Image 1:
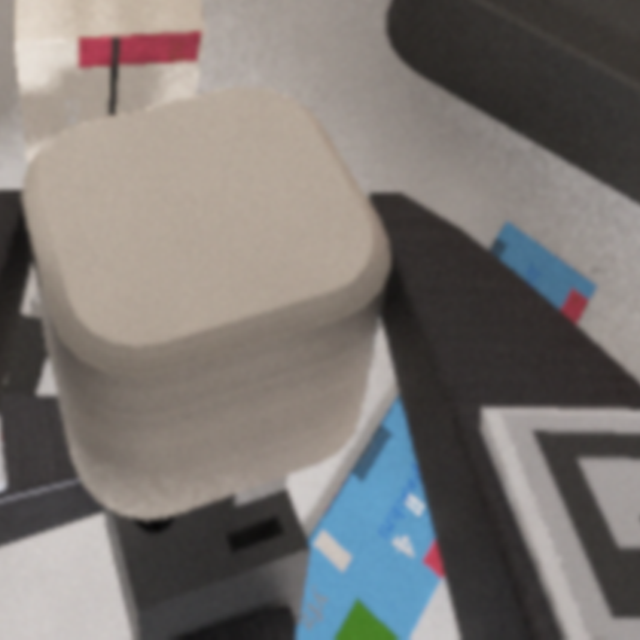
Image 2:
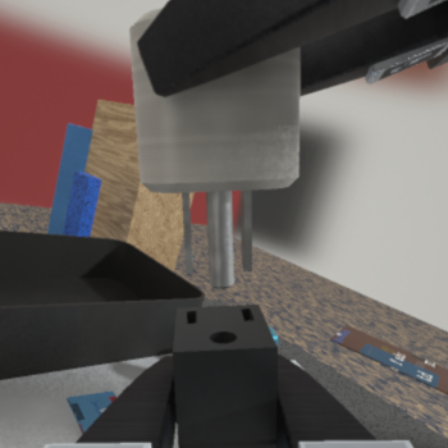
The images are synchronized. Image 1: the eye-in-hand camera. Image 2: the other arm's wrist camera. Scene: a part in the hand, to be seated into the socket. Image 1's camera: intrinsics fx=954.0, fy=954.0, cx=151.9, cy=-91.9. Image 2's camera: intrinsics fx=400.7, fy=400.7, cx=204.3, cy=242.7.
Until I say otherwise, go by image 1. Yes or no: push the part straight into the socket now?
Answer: Yes. It's lined up and straight, so slide it straight in.
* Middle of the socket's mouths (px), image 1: [198, 494]
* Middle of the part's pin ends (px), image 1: [199, 452]
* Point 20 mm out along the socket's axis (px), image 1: [198, 411]
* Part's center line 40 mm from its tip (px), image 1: [198, 244]
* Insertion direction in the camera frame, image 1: [0.03, 0.82, 0.57]
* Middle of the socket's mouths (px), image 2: [221, 325]
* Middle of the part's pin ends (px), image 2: [219, 276]
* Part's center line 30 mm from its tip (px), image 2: [215, 127]
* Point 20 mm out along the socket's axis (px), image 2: [218, 233]
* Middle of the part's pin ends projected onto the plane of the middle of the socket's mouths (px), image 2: [221, 325]
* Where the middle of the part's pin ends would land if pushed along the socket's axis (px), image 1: [199, 494]

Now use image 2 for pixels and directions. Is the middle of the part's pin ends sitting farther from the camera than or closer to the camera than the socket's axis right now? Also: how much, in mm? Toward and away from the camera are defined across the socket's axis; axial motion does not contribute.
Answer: Farther, 0.1 mm
